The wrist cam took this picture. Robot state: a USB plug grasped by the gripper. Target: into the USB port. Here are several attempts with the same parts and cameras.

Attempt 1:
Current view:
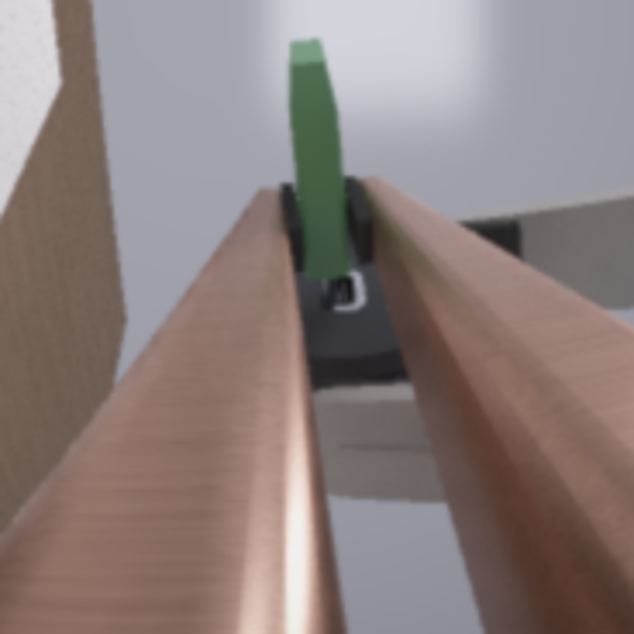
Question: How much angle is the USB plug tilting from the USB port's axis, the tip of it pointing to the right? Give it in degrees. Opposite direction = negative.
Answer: 1
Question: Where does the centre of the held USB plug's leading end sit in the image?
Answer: (329, 294)
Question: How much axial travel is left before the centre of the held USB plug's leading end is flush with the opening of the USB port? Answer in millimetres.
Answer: 1.9 mm

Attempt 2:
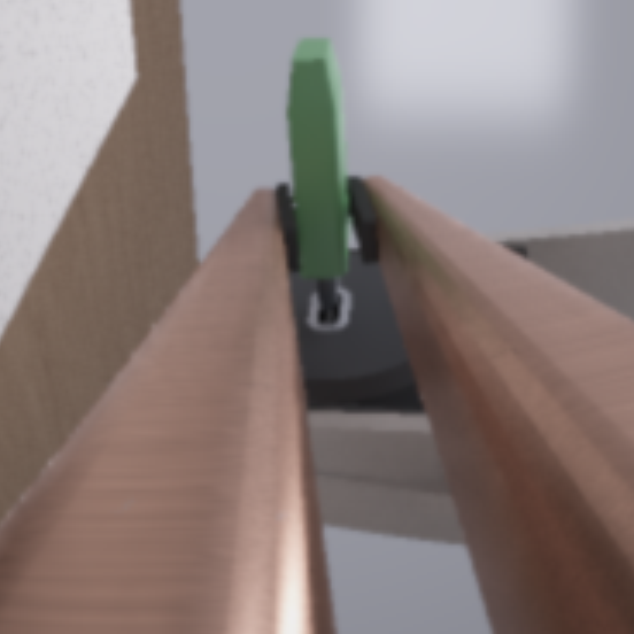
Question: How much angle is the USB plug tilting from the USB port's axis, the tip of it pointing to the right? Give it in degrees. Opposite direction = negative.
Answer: 0
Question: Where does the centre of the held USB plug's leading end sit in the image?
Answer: (328, 295)
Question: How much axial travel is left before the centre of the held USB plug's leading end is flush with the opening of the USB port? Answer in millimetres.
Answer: 2.2 mm

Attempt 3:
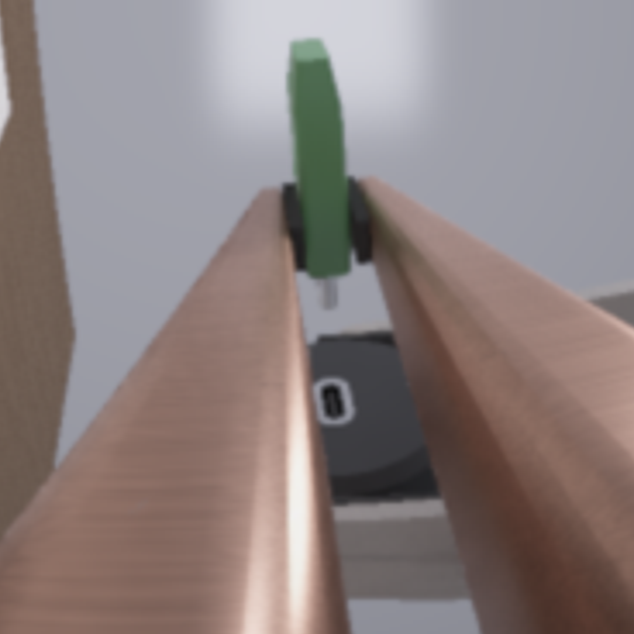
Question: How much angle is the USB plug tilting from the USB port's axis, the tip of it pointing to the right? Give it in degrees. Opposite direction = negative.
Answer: 0
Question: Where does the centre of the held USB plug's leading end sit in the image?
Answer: (326, 295)
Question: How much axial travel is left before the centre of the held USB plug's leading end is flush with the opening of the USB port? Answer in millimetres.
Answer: 19.2 mm

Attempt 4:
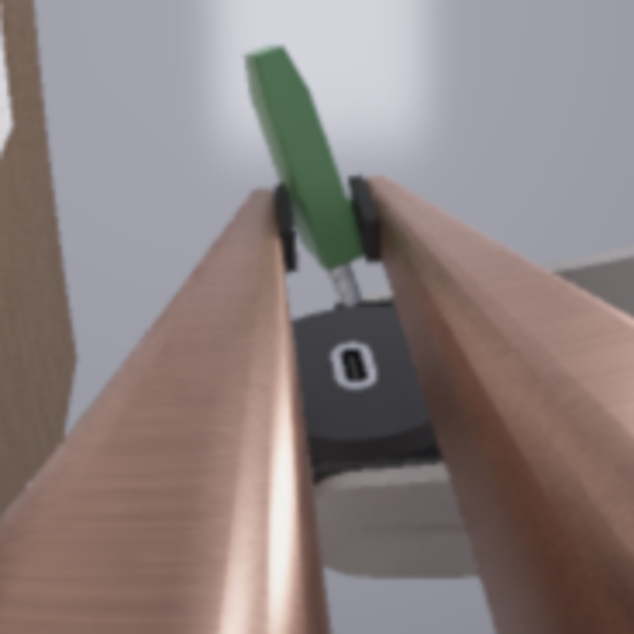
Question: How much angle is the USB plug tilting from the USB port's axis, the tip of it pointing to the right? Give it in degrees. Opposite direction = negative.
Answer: 15
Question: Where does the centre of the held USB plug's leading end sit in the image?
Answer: (348, 295)
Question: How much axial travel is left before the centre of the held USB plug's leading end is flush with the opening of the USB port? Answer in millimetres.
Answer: 10.7 mm

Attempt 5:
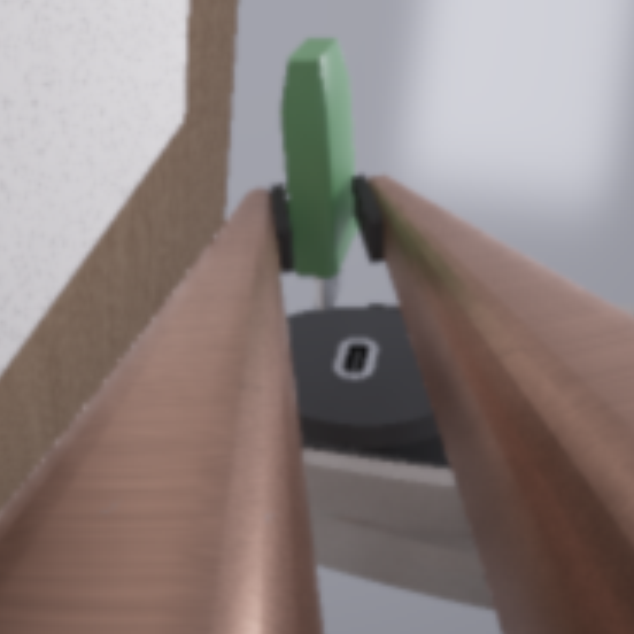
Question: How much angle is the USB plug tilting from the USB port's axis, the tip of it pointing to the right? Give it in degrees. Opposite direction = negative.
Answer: 6
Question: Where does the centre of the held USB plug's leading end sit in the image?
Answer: (330, 295)
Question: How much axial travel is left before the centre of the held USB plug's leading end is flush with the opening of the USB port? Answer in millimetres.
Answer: 9.8 mm

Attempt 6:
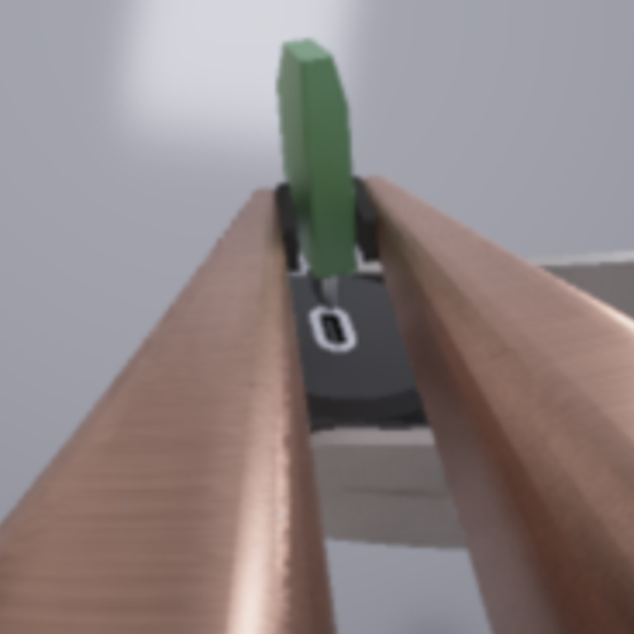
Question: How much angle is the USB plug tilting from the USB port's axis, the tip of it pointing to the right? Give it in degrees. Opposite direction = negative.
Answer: 10
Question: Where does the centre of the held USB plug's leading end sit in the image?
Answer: (324, 295)
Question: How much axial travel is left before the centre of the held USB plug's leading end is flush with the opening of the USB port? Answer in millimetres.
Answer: 5.4 mm

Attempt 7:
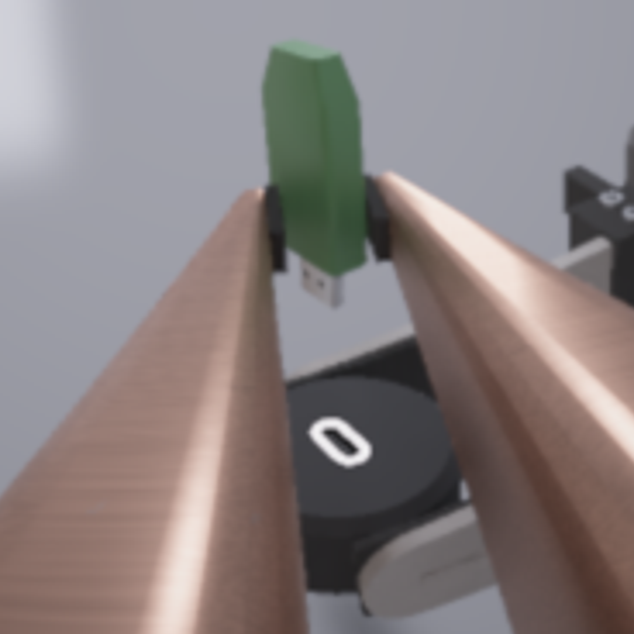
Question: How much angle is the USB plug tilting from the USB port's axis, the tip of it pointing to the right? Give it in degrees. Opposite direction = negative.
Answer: 0
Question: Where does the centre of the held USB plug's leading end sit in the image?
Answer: (322, 296)
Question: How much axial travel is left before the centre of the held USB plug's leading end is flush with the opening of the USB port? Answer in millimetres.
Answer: 26.4 mm

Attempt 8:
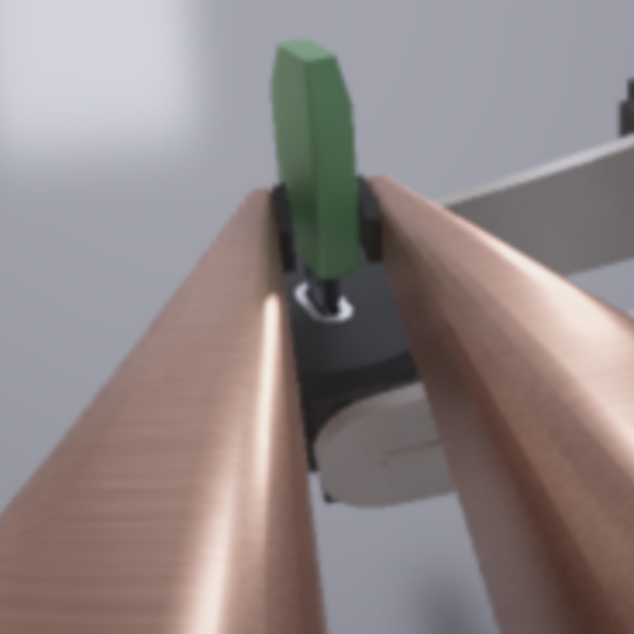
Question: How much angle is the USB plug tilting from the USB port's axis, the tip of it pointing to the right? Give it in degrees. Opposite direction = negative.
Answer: 0
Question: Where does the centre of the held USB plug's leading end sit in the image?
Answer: (323, 295)
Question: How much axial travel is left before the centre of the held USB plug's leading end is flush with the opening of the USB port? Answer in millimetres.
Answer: 1.1 mm
